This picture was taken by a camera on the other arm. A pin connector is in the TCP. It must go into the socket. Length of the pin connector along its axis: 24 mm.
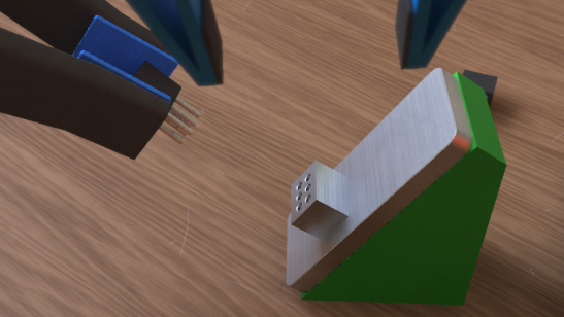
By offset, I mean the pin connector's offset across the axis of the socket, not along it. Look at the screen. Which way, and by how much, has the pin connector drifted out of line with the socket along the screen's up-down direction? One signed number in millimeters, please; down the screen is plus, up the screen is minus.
-1.2 mm
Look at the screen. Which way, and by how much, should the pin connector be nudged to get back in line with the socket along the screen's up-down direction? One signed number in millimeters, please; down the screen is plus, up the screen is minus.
+1.2 mm
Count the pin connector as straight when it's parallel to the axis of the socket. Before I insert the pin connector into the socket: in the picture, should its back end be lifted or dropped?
Dropped
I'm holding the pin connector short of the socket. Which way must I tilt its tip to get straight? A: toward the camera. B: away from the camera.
B
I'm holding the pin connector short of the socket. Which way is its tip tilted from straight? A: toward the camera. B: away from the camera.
A
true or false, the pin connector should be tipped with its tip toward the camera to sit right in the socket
false
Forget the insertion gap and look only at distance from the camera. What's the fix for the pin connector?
Move it toward the camera.
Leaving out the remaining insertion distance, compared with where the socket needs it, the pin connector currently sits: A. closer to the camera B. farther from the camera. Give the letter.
B
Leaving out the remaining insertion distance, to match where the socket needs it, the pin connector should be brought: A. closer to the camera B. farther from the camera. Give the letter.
A
